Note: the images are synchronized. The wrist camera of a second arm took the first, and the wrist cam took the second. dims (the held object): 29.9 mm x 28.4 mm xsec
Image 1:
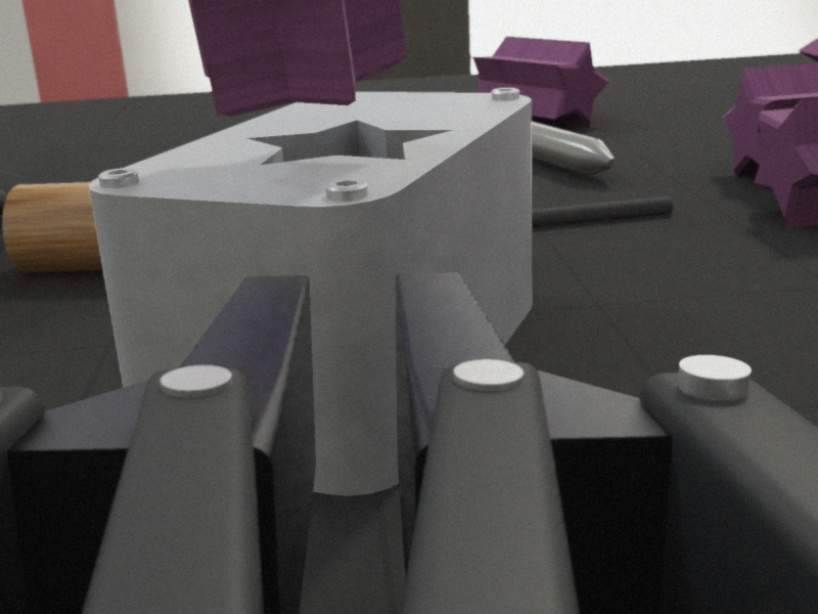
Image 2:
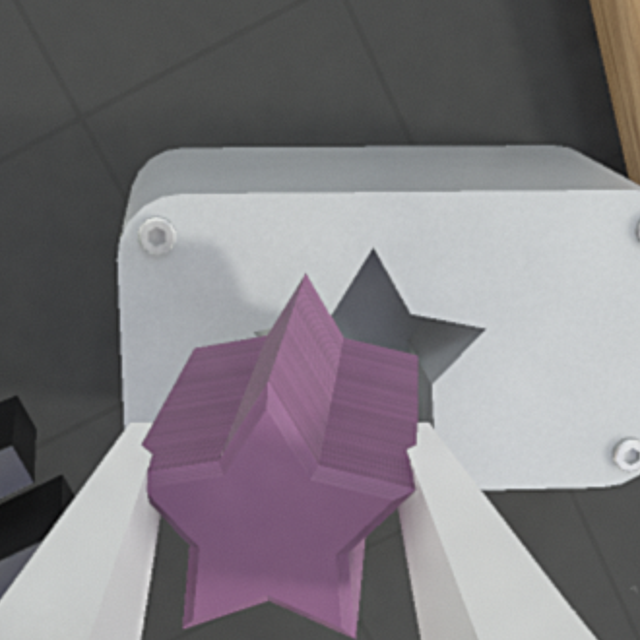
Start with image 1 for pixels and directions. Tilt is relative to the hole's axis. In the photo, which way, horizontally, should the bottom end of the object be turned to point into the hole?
Left
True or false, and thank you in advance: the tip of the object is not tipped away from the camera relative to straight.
False
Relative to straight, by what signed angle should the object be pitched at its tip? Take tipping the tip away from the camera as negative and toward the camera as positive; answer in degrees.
+9°
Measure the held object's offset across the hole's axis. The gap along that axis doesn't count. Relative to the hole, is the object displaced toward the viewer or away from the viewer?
Toward the viewer
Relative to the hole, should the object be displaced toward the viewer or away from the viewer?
Away from the viewer
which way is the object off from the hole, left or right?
left
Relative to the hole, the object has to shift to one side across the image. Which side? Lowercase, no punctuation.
right
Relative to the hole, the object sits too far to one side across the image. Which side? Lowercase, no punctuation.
left
